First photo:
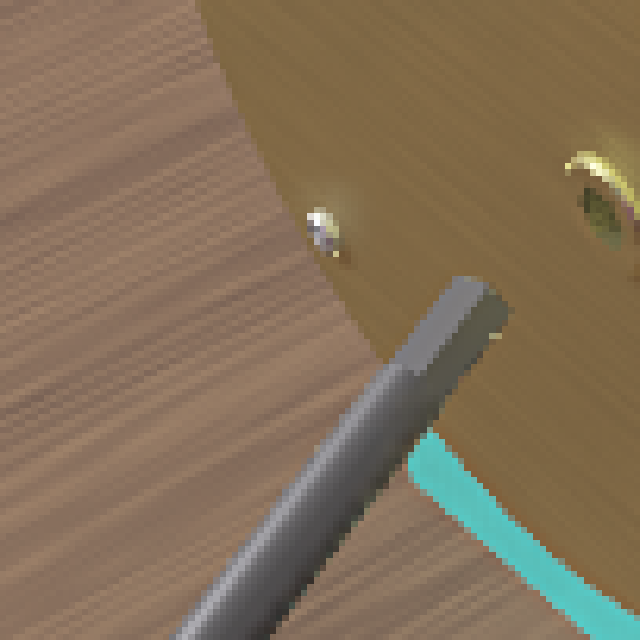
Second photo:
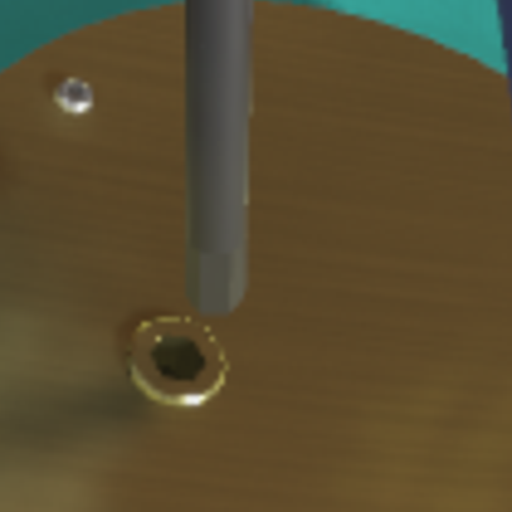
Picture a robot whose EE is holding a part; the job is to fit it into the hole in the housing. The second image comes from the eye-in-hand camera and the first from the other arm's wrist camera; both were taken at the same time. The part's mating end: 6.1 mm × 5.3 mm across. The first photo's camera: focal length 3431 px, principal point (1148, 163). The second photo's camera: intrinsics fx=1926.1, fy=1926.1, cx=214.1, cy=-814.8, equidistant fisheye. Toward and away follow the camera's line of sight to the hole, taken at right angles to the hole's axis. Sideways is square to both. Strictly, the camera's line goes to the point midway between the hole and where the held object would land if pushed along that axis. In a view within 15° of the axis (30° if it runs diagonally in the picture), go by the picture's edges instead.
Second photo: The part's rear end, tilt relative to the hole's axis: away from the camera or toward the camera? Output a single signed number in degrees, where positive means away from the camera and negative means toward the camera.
2
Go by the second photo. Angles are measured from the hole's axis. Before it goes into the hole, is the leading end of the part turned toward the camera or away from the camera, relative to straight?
toward
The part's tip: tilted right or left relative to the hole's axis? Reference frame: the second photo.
right
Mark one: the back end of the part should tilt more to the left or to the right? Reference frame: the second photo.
right
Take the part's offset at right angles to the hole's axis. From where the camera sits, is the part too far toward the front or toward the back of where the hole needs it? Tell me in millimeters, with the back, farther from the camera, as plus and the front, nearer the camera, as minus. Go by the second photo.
+1 mm
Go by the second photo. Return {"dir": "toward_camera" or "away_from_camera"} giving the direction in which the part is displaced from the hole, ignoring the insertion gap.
{"dir": "away_from_camera"}
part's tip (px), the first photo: (483, 297)
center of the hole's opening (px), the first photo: (602, 218)
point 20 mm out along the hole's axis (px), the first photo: (399, 332)
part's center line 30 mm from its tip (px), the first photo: (261, 583)
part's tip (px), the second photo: (214, 297)
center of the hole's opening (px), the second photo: (178, 358)
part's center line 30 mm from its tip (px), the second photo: (217, 88)
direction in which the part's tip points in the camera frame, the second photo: [-0.01, 0.97, 0.26]
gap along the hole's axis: 12 mm
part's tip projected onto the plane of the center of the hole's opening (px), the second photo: (178, 348)
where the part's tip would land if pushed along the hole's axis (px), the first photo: (603, 229)
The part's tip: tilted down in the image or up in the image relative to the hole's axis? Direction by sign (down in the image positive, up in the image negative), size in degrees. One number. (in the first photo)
-21
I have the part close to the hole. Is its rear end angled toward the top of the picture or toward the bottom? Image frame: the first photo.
Bottom
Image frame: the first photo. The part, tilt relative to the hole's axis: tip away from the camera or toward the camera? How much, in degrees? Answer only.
away, 4°
